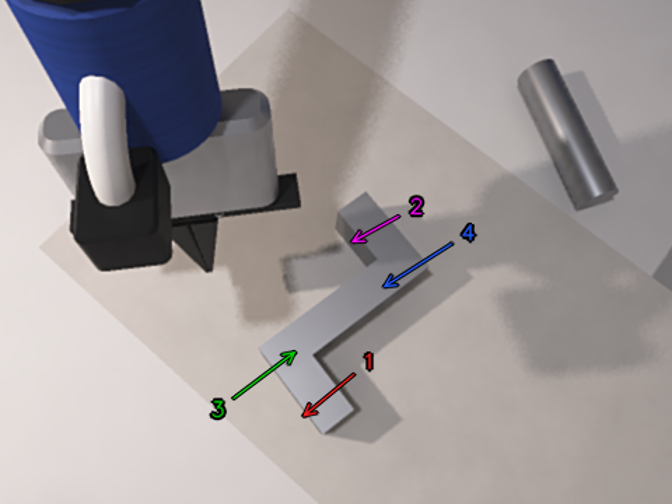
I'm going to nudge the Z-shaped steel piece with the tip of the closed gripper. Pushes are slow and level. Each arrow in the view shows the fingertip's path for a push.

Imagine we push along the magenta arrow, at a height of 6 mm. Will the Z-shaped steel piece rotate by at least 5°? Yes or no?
Yes
